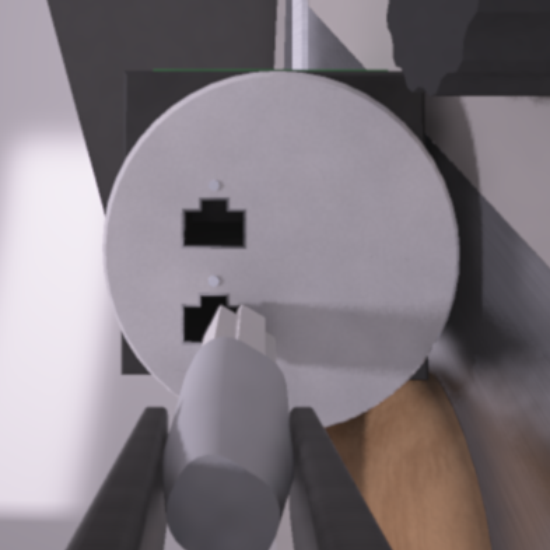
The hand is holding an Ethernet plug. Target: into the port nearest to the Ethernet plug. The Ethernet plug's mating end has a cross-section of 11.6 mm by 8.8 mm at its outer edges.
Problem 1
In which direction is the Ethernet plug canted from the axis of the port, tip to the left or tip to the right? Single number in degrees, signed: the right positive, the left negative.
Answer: 2.7
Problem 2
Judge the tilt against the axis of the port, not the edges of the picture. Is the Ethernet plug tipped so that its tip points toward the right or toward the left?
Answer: Its tip points toward the right.
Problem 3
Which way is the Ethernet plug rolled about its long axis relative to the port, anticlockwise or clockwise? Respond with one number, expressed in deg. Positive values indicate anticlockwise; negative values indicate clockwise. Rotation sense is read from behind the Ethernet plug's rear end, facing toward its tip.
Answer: -27.8
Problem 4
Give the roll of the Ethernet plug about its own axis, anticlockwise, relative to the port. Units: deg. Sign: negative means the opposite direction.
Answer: -27.8
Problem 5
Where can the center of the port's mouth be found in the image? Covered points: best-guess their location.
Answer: [213, 324]
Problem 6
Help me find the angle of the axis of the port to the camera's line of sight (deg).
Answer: 28.7
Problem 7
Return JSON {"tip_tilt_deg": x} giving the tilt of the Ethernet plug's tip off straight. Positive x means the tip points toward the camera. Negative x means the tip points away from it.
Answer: {"tip_tilt_deg": -3.0}
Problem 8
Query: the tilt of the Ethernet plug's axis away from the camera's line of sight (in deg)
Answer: 26.6
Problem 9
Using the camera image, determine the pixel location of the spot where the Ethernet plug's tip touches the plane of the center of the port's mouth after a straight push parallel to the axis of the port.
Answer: [239, 331]
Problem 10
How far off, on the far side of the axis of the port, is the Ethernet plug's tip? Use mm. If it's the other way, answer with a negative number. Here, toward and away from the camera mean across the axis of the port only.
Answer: 1
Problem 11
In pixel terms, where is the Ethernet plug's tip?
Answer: [239, 336]
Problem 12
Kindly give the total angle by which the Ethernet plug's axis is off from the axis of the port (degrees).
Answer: 4.1
